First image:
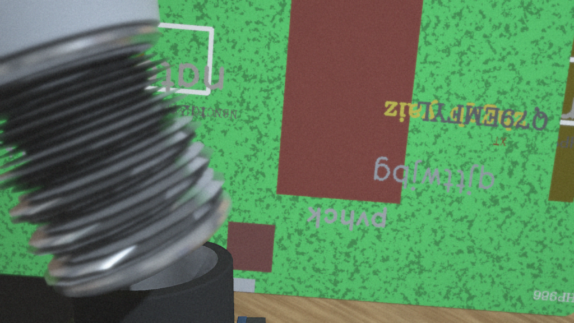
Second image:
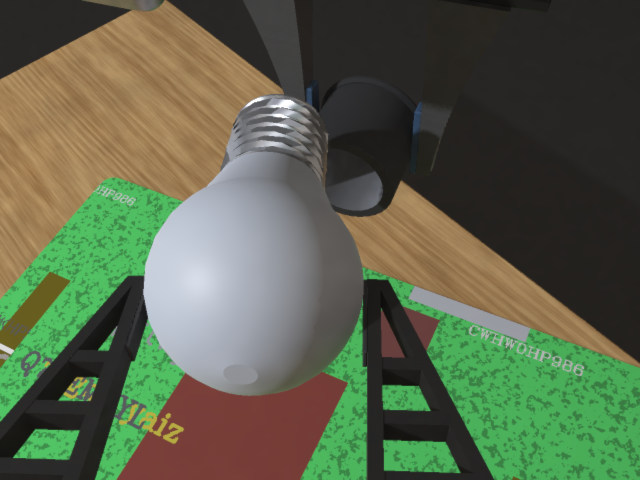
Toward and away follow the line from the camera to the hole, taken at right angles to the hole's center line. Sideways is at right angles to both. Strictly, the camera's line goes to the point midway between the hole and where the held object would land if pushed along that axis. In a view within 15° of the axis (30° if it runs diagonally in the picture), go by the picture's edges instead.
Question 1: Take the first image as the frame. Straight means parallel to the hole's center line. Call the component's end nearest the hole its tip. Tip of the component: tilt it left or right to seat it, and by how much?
Left by 21°
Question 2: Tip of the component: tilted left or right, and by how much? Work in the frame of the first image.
Right by 21°
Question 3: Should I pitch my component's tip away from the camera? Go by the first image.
No.
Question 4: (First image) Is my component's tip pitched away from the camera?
Yes.
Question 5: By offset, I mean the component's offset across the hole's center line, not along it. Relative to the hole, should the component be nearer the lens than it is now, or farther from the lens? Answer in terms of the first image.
Farther
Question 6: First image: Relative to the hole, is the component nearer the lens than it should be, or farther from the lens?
Nearer
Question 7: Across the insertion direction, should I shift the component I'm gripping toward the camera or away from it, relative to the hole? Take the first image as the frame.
I should shift it away from the camera.
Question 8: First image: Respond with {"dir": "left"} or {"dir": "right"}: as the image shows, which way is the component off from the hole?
{"dir": "left"}
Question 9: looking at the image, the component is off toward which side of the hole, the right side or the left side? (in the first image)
the left side
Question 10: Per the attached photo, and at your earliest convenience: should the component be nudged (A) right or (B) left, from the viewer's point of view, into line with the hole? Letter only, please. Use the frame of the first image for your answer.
A
